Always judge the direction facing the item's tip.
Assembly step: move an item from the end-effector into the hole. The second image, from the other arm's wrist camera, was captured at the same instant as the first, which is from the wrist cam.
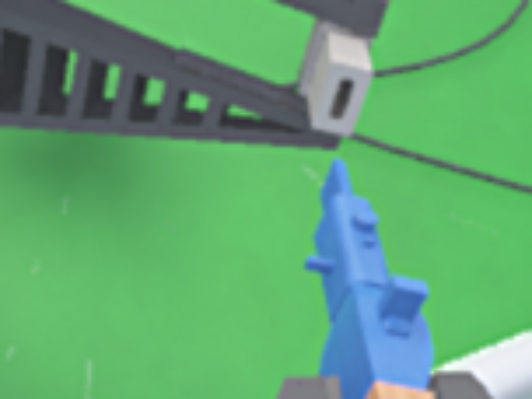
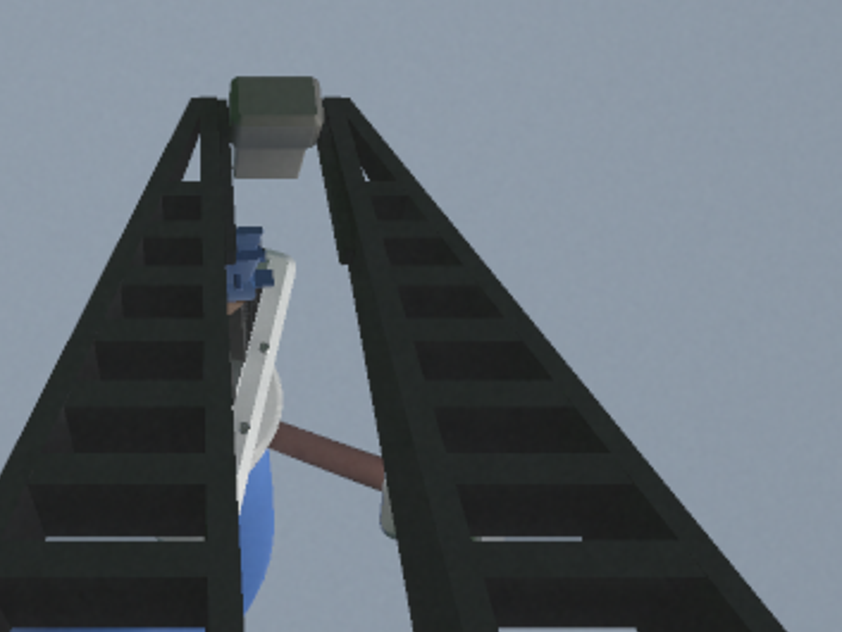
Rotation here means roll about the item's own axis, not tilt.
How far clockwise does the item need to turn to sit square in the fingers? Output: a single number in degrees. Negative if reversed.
20
